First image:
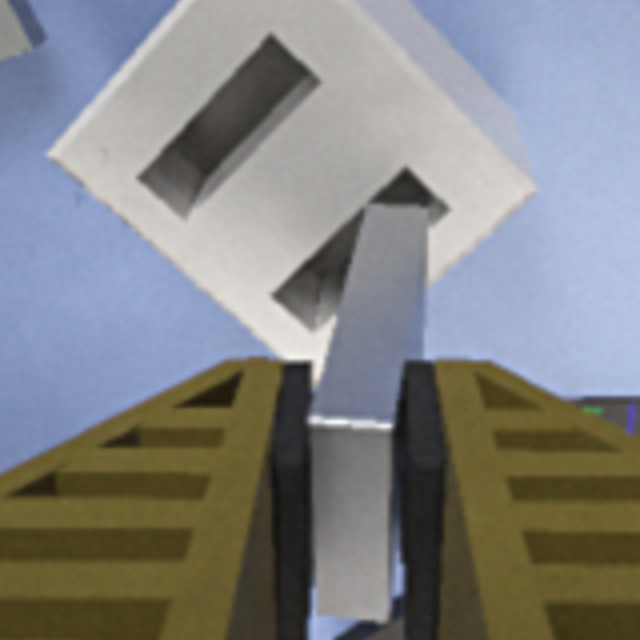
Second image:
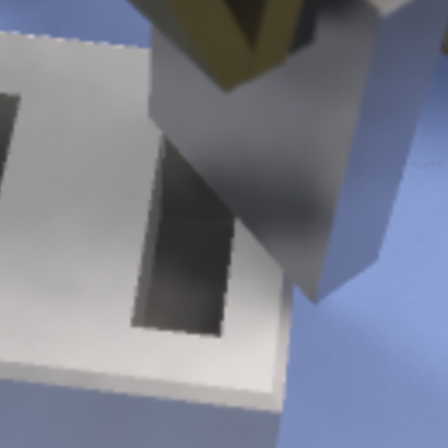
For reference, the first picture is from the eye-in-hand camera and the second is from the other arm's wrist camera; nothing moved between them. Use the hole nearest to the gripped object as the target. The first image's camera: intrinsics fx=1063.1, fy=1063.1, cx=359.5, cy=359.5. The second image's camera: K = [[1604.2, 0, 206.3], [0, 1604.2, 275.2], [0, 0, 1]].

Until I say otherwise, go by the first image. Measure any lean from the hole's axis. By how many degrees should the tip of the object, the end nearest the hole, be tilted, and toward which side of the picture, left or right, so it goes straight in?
5° to the left
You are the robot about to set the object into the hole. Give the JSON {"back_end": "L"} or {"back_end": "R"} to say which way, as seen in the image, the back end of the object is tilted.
{"back_end": "L"}
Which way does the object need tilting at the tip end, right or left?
Left
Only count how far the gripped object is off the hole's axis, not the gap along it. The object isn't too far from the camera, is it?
Yes, it is.
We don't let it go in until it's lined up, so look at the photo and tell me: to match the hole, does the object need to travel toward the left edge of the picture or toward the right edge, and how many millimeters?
Toward the left edge, 4.6 mm
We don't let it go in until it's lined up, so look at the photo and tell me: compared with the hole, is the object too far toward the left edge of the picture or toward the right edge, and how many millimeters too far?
Toward the right edge, 4.6 mm
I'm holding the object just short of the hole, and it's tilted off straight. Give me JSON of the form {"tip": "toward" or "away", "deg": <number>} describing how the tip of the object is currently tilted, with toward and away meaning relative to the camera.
{"tip": "toward", "deg": 6}
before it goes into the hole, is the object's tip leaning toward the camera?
yes
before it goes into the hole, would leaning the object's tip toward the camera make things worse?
yes
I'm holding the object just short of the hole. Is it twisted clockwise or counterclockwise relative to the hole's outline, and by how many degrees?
Counterclockwise, 44 degrees.
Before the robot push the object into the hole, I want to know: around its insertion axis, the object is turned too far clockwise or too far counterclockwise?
Too far counterclockwise
